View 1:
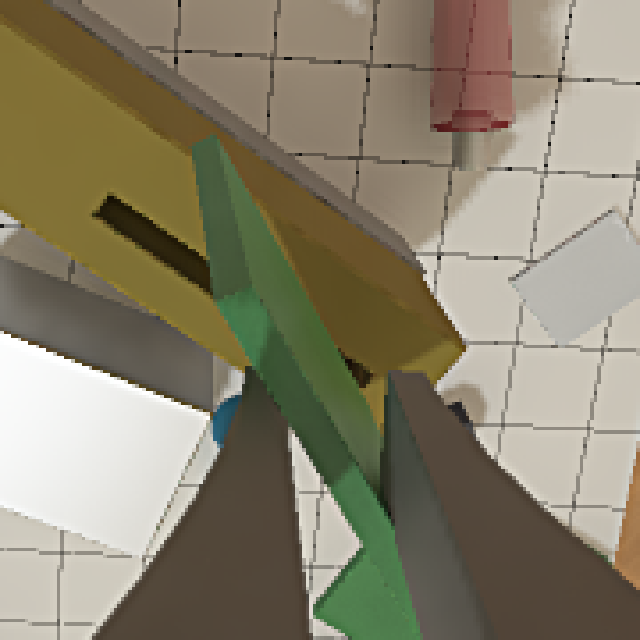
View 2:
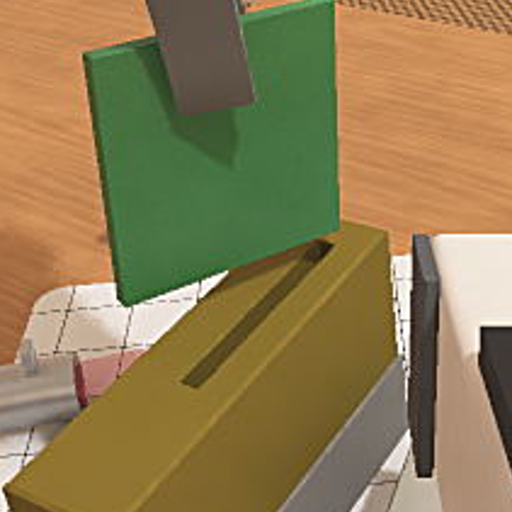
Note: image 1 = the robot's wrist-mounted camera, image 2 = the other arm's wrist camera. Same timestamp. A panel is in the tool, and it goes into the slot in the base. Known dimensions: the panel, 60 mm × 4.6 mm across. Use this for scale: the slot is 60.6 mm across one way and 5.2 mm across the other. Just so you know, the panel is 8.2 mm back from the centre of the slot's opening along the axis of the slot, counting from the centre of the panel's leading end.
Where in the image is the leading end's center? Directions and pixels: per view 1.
(284, 282)
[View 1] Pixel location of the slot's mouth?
(237, 297)
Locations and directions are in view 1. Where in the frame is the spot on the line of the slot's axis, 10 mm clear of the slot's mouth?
(239, 317)
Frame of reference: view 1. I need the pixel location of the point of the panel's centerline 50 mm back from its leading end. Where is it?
(335, 440)
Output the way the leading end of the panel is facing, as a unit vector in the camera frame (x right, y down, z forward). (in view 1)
[-0.06, -0.34, 0.94]
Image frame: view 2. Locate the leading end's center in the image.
(234, 263)
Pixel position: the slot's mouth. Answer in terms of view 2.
(263, 307)
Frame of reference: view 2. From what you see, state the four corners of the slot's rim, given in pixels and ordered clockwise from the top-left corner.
(318, 239), (335, 243), (197, 387), (179, 381)
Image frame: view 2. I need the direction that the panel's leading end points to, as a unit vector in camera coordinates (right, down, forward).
[0.03, 0.88, 0.47]
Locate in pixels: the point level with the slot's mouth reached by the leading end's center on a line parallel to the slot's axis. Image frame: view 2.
(238, 290)
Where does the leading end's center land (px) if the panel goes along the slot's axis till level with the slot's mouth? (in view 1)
(280, 267)
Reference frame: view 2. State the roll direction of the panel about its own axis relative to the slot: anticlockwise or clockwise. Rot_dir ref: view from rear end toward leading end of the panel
clockwise
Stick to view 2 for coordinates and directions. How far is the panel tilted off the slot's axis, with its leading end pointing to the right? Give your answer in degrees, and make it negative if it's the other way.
-4
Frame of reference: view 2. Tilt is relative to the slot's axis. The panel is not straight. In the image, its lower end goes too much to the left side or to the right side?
left
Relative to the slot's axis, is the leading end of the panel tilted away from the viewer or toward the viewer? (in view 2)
toward
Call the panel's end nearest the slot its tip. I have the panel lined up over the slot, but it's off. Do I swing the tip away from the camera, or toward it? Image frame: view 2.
Away from the camera.
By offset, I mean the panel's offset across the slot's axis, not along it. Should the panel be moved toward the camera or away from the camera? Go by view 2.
toward the camera
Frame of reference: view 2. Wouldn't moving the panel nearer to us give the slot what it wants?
Yes
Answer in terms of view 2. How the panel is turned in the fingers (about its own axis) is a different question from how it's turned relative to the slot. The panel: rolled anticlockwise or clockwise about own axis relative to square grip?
anticlockwise
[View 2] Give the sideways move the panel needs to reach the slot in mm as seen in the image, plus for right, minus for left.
+5.3 mm
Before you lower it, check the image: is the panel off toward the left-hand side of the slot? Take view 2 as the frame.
Yes
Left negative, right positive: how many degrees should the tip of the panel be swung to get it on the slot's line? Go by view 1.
2°
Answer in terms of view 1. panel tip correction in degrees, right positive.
2
